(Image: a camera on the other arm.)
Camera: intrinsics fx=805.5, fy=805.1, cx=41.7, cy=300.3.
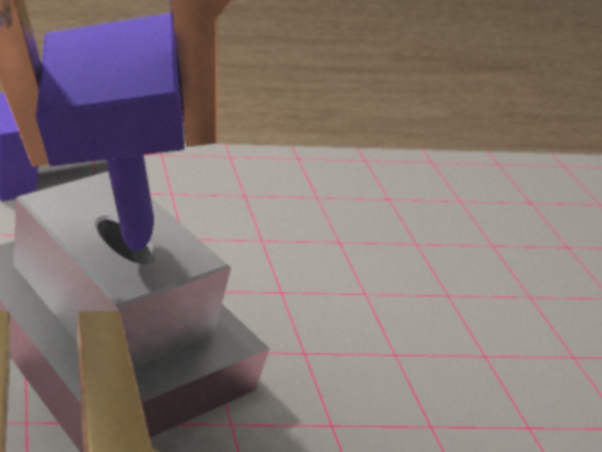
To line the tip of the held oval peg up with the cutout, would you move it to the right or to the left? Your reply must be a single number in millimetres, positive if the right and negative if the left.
-3.0
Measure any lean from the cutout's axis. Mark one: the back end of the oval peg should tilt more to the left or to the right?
right
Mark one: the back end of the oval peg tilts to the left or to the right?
left
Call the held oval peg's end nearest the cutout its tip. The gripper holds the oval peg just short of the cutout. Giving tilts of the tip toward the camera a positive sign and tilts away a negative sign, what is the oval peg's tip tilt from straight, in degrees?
-12.2°
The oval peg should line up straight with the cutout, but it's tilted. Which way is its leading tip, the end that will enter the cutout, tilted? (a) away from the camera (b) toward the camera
a
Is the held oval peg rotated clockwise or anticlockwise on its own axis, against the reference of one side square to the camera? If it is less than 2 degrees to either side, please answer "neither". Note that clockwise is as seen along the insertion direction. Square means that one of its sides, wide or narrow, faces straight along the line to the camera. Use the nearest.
clockwise
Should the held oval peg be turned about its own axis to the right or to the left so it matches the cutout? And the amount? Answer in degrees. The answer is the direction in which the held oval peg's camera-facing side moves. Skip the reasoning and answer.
right, 34.6 degrees
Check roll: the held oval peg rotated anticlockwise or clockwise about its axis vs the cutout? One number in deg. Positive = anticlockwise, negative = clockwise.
-34.6
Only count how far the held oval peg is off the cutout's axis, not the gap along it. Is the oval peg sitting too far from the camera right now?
No
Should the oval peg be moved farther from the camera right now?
Yes
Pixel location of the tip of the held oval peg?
(137, 220)
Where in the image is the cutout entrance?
(124, 238)
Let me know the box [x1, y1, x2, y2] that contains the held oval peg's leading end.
[120, 192, 154, 250]
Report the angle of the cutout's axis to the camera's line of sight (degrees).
53.6 degrees
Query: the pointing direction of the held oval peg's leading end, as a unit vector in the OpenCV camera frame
[0.22, 0.61, 0.76]
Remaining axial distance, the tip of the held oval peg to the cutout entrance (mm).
11.5 mm
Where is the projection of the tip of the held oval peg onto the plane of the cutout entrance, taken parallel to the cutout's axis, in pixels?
(132, 251)
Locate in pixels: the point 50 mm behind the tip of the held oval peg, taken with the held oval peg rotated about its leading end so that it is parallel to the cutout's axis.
(161, 64)
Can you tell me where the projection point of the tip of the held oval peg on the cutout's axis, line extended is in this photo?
(129, 208)
